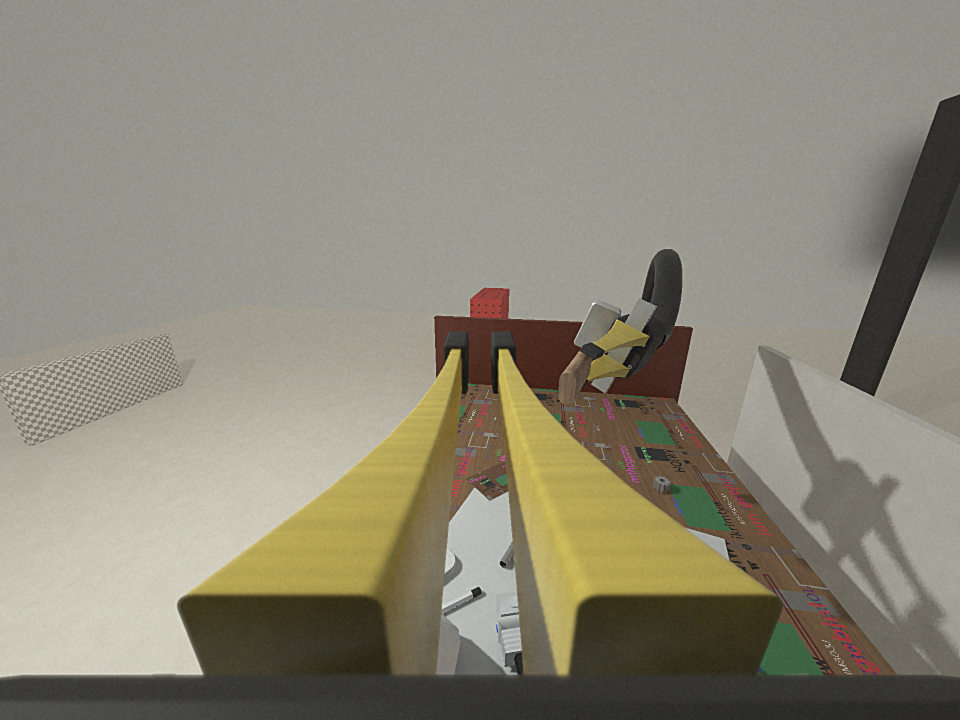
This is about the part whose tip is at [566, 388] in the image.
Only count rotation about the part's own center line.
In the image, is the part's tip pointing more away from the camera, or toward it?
toward
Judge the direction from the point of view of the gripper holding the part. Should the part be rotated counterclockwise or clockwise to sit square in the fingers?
counterclockwise
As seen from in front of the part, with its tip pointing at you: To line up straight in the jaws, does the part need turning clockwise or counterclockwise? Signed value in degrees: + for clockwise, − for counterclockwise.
20
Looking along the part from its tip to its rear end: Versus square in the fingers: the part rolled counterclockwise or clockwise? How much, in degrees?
20 degrees counterclockwise
